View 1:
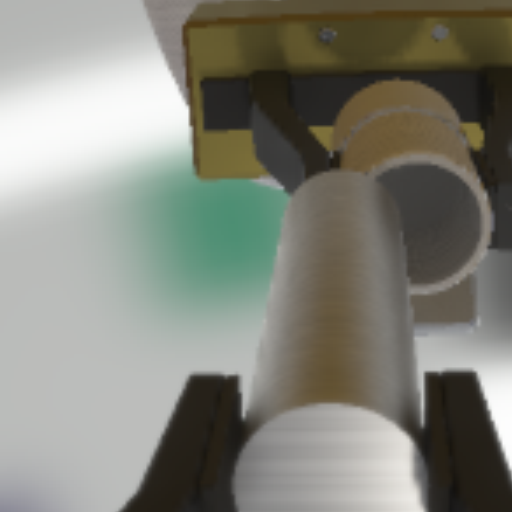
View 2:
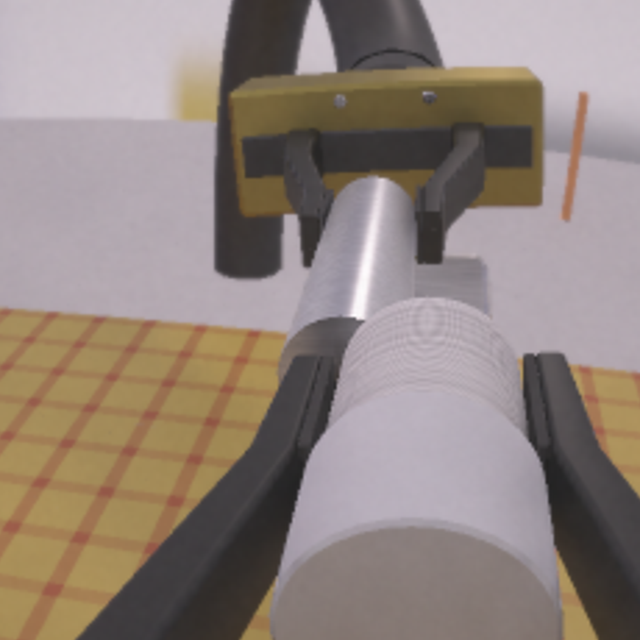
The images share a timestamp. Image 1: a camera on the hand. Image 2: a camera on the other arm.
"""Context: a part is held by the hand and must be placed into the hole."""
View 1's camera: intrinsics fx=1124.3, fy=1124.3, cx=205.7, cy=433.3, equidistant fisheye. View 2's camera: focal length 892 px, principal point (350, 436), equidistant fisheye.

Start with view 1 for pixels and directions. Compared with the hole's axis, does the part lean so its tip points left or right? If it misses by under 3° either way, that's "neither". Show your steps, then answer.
Tip at (342, 226)
50 mm back along its center line: (338, 326)
If it were straight, that would be at (346, 330)
The difference has a component of 7.8 px left
At about 6.22 px/mm, that's 7.8 / 6.22 = 1.3 mm
Its tail end leans asin(1.3 / 50) = 1° that way, so its tip points right
=> neither

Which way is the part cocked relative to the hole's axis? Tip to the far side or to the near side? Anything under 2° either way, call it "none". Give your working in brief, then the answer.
Tip at (342, 226)
50 mm back along its center line: (338, 326)
If it were straight, that would be at (346, 330)
The difference has a component of 4.8 px to the near side
At about 5.68 px/mm, that's 4.8 / 5.68 = 0.8 mm
Its tail end leans asin(0.8 / 50) = 1° that way, so its tip points to the far side
=> none

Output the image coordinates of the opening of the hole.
(417, 225)

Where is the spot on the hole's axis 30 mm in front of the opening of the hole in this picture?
(430, 281)

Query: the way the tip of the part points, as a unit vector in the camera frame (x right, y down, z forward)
[0.12, -0.49, 0.86]

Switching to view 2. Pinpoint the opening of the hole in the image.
(430, 378)

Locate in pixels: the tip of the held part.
(344, 378)

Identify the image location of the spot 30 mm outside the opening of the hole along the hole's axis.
(433, 310)

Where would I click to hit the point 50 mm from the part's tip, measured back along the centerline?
(362, 279)

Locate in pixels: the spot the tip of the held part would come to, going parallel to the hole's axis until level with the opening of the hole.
(342, 384)

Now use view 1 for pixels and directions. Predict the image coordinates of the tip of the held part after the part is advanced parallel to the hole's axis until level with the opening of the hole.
(341, 223)

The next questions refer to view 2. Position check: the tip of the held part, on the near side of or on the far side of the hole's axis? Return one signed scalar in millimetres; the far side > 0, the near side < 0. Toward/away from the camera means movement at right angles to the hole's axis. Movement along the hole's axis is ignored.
3.6

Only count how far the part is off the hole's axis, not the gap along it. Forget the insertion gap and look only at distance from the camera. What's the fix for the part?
Move it toward the camera.
